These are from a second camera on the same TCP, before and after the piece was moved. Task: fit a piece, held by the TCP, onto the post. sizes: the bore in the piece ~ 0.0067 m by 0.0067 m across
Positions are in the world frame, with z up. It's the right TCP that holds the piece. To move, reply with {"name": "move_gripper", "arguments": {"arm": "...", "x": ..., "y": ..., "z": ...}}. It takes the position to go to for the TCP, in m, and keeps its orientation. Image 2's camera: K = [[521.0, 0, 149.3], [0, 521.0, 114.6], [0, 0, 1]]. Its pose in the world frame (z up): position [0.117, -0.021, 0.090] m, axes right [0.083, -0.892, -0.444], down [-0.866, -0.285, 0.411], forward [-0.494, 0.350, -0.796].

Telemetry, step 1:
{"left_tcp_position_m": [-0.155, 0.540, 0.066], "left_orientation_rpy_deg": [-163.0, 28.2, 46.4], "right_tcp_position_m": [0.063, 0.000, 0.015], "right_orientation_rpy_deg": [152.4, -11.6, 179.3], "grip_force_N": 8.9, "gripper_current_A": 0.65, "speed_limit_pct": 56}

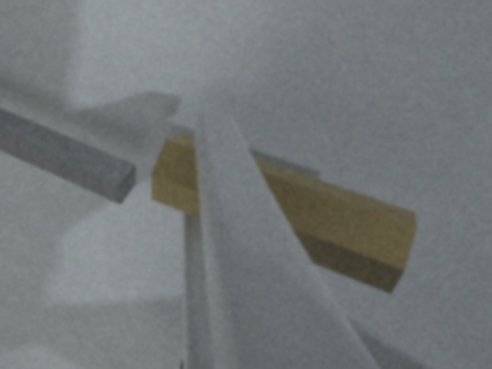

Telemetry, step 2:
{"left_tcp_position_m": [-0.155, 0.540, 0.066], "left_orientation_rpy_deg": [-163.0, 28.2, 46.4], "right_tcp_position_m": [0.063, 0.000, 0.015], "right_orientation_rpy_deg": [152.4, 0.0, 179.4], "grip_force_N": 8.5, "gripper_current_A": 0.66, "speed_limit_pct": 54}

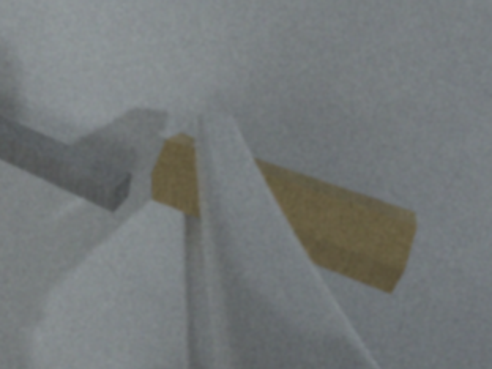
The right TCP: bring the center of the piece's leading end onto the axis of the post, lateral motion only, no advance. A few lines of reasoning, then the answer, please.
Now at [0.063, 0.000, 0.015]
Move by [-0.012, 0.001, -0.002]
x: 0.063 - 0.012 = 0.051
y: 0.000 + 0.001 = 0.001
z: 0.015 - 0.002 = 0.013
So: {"name": "move_gripper", "arguments": {"arm": "right", "x": 0.051, "y": 0.001, "z": 0.013}}
